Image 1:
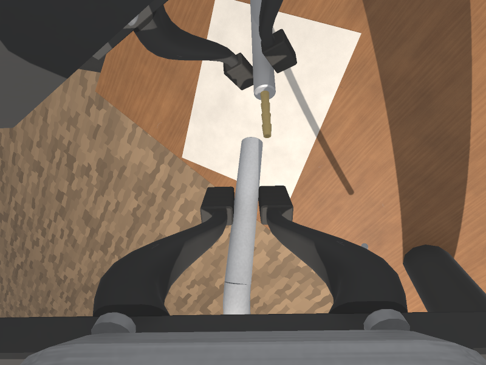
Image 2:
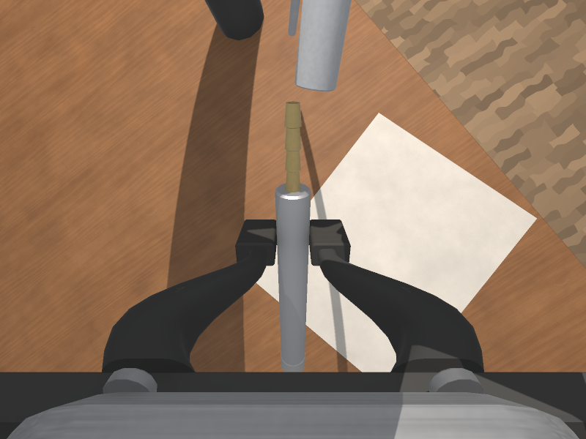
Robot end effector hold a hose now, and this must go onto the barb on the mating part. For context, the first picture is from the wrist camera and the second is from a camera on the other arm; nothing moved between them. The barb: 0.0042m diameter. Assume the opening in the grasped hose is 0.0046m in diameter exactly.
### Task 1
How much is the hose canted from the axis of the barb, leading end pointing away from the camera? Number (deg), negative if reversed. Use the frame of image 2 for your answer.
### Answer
3
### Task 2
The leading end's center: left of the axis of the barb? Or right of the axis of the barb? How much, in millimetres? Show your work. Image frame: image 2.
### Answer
Leading end at (315, 86), barb at (292, 102)
Gap along the axis ≈ 3.9 mm
Pushed straight on, it lands at (314, 106)
Its miss has a component of 21.4 px right
Scale that way ≈ 4.44 px/mm
Offset = 21.4 / 4.44 = 4.8 mm
Final answer: 4.8 mm right
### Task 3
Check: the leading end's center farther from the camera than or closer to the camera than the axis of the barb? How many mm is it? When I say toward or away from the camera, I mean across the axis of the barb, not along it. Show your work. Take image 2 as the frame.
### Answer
Image 2: leading end at (315, 86), barb at (292, 102)
Image 1: leading end at (252, 142), barb at (267, 136)
Let g be the gap along the axis, d the offset away from image 2's camera, and s the offset to the right in image 2
s ≈ 4.8 mm
In image 2 it looks 3.1 mm out along the axis: 0.99 g + 0.17 d - 0.01 s = 3.1
In image 1 it looks -6.3 mm across the axis (right is positive): 0.39 d - 0.92 s = -6.3
Solving: g = 4.0 mm, d = -4.8 mm
Final answer: 4.8 mm closer
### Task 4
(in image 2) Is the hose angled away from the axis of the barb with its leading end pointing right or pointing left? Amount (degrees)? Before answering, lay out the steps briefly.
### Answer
Leading end at (315, 86)
10 mm back along its center line: (322, 29)
If it were straight, that would be at (317, 29)
The difference has a component of 5.5 px right
At about 5.26 px/mm, that's 5.5 / 5.26 = 1.0 mm
Its tail end leans asin(1.0 / 10) = 6° that way, so its leading end points left
Final answer: 6 degrees left
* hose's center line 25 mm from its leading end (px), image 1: (246, 201)
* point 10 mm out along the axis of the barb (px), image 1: (268, 157)
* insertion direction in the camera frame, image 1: [-0.01, -0.93, 0.36]
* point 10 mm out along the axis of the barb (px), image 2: (292, 52)
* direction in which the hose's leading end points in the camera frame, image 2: [-0.10, 0.81, 0.58]
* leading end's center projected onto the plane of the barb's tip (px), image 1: (251, 134)
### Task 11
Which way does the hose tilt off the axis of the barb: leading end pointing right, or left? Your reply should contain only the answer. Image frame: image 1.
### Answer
right
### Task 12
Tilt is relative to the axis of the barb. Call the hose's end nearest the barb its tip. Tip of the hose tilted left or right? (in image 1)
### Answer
Right
